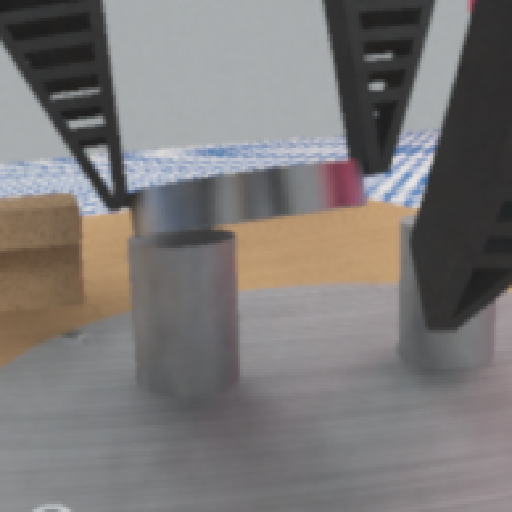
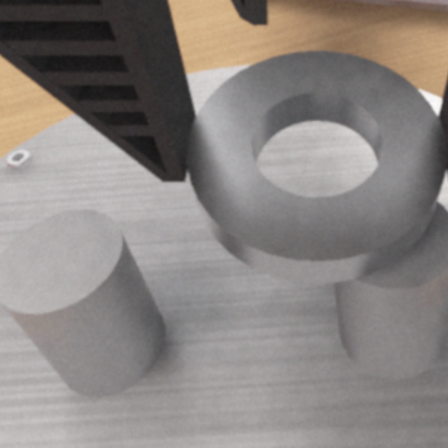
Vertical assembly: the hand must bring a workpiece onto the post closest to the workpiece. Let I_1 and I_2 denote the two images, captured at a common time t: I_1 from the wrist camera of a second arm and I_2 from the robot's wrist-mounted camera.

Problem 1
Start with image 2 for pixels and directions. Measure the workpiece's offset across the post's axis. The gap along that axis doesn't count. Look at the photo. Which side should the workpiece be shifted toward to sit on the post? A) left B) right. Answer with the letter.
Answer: B
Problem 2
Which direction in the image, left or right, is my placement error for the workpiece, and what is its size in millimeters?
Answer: Left, 11.9 mm
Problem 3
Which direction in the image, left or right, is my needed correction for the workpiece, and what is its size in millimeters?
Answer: Right, 11.9 mm
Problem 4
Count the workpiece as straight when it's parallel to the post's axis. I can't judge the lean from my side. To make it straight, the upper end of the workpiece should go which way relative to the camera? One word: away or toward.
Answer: away
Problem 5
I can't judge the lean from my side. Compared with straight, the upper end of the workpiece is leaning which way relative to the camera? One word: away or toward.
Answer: toward
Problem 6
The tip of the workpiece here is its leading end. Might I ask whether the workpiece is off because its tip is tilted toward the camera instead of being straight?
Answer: No
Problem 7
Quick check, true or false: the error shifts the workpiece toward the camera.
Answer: False
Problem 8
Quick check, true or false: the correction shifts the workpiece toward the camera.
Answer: True
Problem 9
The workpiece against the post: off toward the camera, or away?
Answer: away
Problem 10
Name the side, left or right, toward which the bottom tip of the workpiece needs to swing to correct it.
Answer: right
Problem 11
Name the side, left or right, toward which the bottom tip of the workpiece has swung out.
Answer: left
